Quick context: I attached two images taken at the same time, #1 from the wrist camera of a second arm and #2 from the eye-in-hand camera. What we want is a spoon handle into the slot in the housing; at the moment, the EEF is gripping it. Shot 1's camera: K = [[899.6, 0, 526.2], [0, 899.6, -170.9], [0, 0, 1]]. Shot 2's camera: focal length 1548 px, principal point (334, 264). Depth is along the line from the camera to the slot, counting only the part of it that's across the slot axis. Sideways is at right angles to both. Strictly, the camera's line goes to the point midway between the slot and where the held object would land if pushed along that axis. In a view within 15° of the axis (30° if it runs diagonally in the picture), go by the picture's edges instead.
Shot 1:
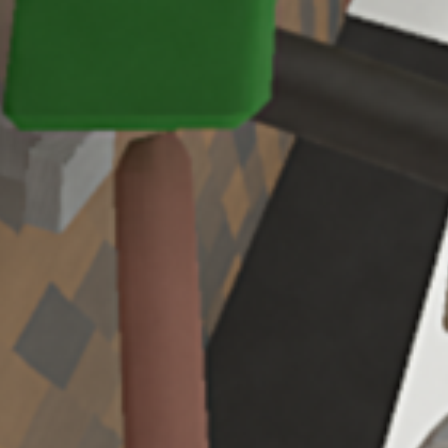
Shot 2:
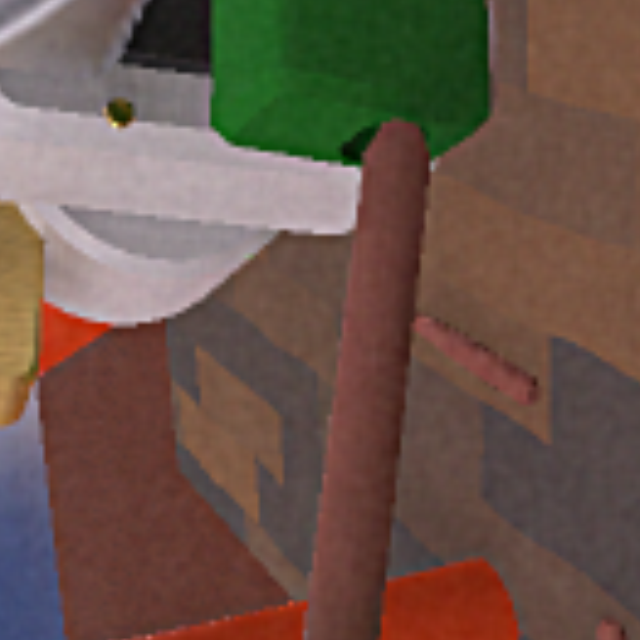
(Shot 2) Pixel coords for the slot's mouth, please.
(384, 144)
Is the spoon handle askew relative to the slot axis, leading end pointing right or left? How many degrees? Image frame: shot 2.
Right, 7 deg
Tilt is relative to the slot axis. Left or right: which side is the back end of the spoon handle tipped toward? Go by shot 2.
Left
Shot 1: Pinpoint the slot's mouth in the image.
(107, 122)
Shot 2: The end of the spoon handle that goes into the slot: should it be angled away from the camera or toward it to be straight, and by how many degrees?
Toward the camera, 3°
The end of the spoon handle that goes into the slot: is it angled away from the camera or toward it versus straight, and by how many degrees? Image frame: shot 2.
Away from the camera, 3°
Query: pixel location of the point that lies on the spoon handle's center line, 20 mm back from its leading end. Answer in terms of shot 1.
(159, 282)
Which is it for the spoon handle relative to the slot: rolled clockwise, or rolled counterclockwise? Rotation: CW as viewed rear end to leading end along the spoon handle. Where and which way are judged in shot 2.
Counterclockwise
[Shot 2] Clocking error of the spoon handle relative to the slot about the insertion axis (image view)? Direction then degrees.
CCW 22 deg
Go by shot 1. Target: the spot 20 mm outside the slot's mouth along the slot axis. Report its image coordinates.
(91, 281)
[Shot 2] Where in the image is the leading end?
(399, 134)
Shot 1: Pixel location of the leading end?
(152, 136)
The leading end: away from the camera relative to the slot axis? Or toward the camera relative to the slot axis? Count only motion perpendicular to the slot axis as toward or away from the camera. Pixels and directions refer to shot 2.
Toward
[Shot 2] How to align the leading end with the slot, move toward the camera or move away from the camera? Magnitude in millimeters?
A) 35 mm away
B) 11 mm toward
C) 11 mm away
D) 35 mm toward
C
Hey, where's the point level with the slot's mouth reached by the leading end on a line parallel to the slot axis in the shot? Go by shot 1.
(154, 112)
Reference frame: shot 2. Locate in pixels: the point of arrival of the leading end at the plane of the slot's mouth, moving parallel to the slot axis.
(399, 108)
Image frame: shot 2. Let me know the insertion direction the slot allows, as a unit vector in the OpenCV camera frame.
[0.00, -0.95, 0.30]
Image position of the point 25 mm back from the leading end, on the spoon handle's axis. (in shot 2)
(376, 336)
